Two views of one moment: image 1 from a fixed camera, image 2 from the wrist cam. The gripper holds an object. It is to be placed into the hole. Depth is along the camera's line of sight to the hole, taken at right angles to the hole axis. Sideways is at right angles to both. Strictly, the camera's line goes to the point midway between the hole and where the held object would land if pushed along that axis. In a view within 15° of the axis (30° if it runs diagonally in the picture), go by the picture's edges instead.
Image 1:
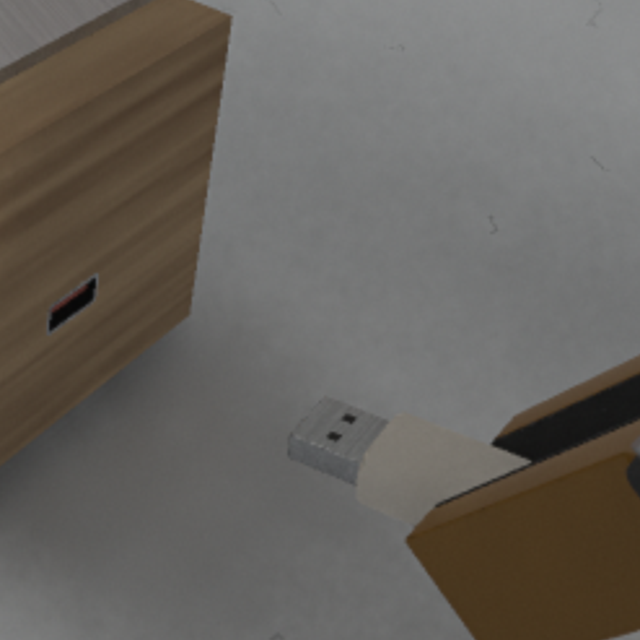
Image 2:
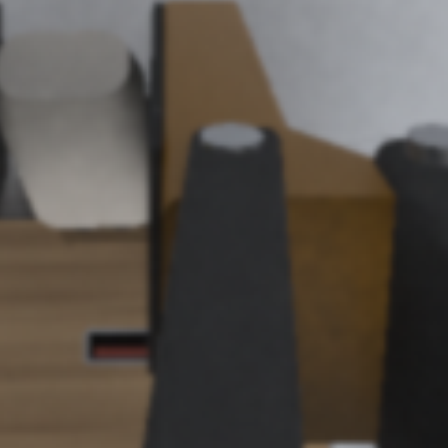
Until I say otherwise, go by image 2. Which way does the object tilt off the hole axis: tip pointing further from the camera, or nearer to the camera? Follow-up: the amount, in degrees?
Further, 5°
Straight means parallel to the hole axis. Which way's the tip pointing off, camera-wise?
Away from the camera.
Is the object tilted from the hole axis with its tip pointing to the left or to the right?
Right
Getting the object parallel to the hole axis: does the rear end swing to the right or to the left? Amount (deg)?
Right, 4°
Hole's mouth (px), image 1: (72, 304)
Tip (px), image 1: (306, 425)
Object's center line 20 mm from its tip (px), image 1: (430, 476)
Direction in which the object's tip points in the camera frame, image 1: [-0.80, -0.26, 0.54]
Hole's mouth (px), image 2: (123, 346)
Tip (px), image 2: (107, 228)
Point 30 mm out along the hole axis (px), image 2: (117, 272)
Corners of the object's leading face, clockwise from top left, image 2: (64, 214), (150, 212), (150, 242), (63, 244)
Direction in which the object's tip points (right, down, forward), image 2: [0.06, 0.47, 0.88]
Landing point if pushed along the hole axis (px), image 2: (117, 345)
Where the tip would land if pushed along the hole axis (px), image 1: (76, 301)
